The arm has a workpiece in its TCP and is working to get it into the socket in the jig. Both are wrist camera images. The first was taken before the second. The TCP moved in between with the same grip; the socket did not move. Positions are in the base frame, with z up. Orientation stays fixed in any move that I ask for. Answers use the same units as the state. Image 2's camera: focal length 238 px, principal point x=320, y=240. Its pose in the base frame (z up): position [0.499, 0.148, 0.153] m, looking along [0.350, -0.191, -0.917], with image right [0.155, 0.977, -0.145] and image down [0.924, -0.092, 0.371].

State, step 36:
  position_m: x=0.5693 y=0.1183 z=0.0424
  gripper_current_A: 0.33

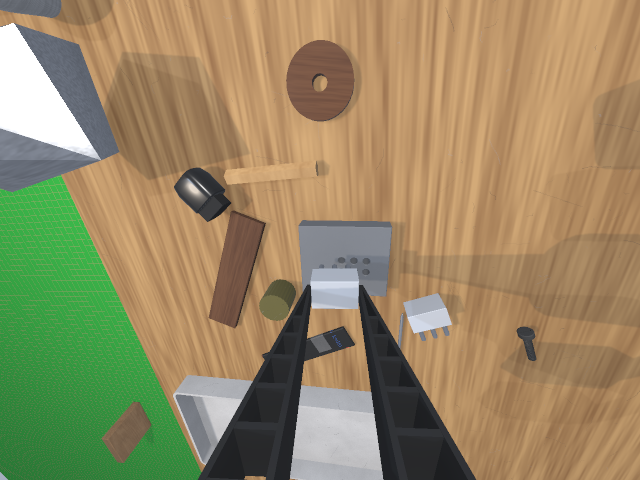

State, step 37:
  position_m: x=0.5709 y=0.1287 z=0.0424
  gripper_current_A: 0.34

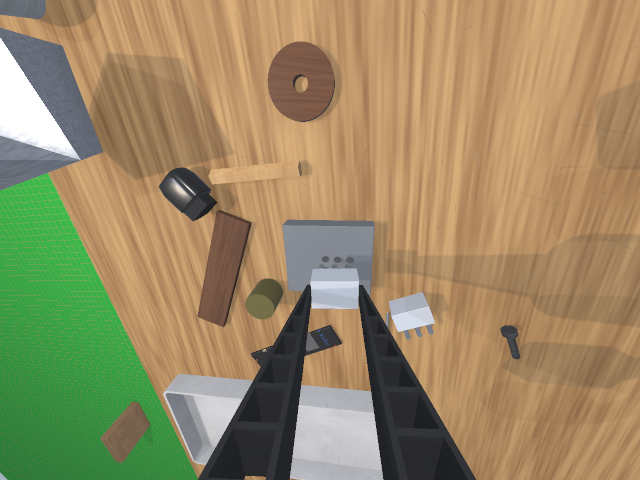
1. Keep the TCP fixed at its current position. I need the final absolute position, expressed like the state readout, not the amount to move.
x=0.5709 y=0.1287 z=0.0424

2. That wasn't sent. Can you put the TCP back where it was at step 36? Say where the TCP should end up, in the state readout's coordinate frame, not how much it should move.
x=0.5693 y=0.1183 z=0.0424

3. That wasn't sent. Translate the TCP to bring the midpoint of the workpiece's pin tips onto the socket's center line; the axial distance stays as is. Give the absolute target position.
x=0.5717 y=0.1298 z=0.0424
